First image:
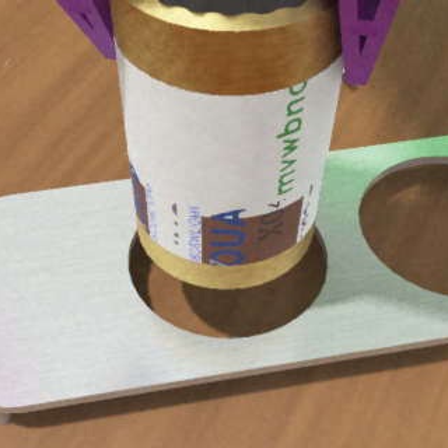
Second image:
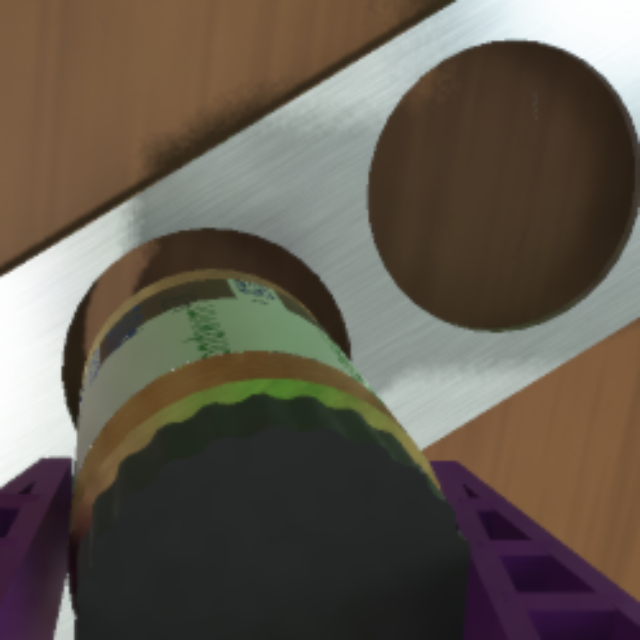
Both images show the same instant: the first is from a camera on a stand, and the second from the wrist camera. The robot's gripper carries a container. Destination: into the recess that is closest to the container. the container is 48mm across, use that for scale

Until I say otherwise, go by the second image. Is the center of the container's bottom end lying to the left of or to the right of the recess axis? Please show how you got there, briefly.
Leading end at [211, 393], recess at [210, 373]
Gap along the axis ≈ 12.9 mm
Pushed straight in, it lands at [205, 374]
Its miss has a component of 4.6 px left
Scale that way ≈ 5.03 px/mm
Offset = 4.6 / 5.03 = 0.9 mm
Answer: left
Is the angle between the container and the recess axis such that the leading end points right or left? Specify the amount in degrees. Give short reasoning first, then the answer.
Leading end at [211, 393]
50 mm back along its center line: [243, 493]
If it were straight, that would be at [243, 493]
The difference has a component of 0.0 px left
At about 6.95 px/mm, that's 0.0 / 6.95 = 0.0 mm
Its rear end leans asin(0.0 / 50) = 0° that way
Answer: 0°
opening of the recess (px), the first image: [227, 255]
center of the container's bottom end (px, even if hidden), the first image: [225, 224]
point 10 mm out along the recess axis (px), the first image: [228, 232]
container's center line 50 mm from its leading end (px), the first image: [229, 63]
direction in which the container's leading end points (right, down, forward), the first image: [0.01, 0.56, 0.83]
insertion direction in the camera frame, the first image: [0.01, 0.56, 0.83]
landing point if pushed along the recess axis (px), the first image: [224, 255]
